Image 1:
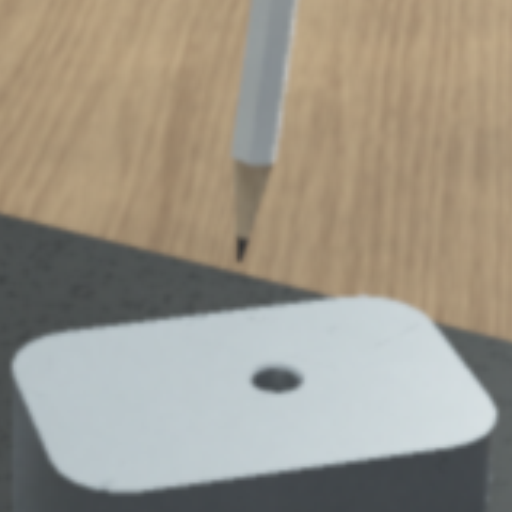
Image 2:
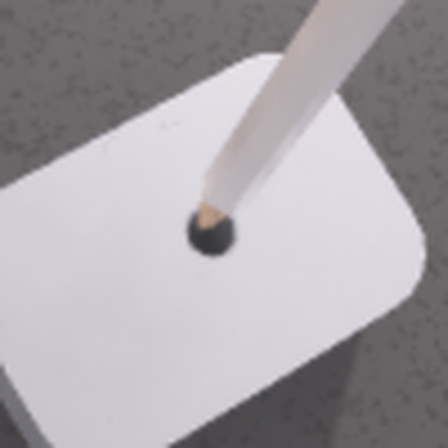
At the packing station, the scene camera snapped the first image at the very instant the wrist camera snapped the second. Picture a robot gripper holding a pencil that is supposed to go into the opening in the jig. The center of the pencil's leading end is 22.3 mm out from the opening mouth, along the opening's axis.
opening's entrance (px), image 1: [275, 377]
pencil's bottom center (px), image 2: [198, 229]
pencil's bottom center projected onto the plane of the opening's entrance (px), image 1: [235, 385]
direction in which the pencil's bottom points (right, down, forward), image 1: [-0.12, 0.96, 0.27]
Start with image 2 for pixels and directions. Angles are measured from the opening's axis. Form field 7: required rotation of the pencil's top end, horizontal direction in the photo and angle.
Left, 3°
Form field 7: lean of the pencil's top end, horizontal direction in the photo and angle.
Right, 3°
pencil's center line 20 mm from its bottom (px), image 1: [255, 142]
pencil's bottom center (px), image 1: [239, 261]
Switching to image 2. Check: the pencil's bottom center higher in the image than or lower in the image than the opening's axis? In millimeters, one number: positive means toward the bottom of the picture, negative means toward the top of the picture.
+5
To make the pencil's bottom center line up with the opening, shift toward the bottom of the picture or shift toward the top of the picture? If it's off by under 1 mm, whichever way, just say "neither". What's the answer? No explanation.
up
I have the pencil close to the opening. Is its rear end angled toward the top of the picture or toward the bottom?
Top
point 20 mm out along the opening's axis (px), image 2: [233, 206]
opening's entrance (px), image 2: [212, 231]
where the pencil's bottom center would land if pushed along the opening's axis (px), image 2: [177, 255]
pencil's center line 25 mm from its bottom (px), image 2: [238, 172]
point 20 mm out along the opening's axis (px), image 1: [280, 268]
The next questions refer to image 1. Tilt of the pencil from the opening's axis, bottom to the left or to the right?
left
